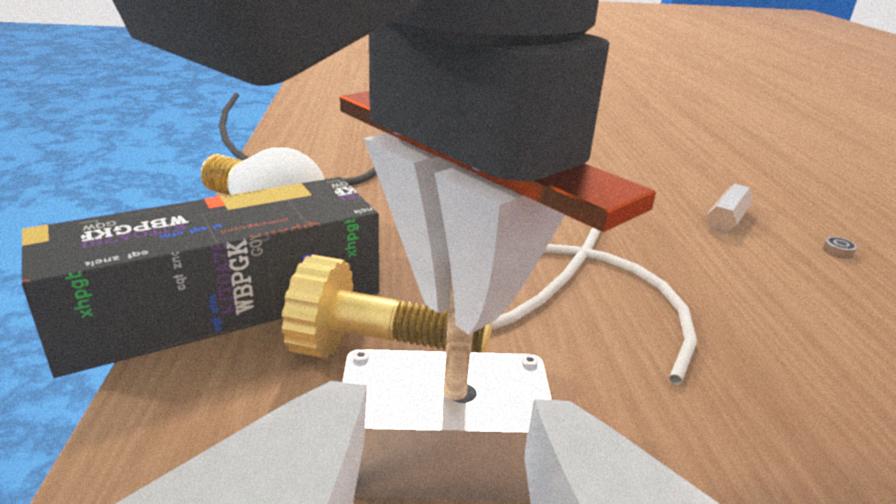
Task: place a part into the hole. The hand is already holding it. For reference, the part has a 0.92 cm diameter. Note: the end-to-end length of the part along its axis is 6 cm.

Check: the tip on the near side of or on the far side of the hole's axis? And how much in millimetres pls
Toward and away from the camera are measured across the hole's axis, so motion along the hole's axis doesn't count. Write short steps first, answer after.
Tip at (454, 391), hole at (462, 392)
Gap along the axis ≈ 0.2 mm
Pushed straight in, it lands at (454, 391)
Its miss has a component of 0.5 px to the far side
Scale that way ≈ 1.81 px/mm
Offset = 0.5 / 1.81 = 0.3 mm
So: Far side, 0.3 mm
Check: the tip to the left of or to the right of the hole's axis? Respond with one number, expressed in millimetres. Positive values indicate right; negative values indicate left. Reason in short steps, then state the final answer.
Tip at (454, 391), hole at (462, 392)
Gap along the axis ≈ 0.2 mm
Pushed straight in, it lands at (454, 391)
Its miss has a component of 7.9 px left
Scale that way ≈ 2.64 px/mm
Offset = 7.9 / 2.64 = 3.0 mm
So: -3.0
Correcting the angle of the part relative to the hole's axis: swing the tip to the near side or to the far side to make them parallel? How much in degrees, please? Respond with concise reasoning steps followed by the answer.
If it were straight, the part would be seen about 48° from end-on
It's seen about 47° from end-on
Its upper end leans 48 - 47 = 1° to the near side, so its tip points to the far side
So: Near side, 1 deg
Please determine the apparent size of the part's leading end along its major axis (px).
24 px
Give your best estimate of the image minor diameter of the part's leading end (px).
17 px
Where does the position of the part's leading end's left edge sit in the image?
(442, 390)
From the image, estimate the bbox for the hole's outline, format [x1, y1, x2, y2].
[447, 382, 477, 403]
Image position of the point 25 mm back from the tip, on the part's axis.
(459, 339)
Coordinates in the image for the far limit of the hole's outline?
(463, 382)
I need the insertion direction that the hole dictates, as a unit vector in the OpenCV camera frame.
[-0.05, 0.87, 0.49]
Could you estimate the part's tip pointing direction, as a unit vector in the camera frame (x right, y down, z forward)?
[-0.06, 0.86, 0.50]
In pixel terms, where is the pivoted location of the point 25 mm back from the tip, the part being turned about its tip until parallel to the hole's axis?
(458, 338)
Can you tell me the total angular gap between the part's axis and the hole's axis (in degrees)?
1 deg
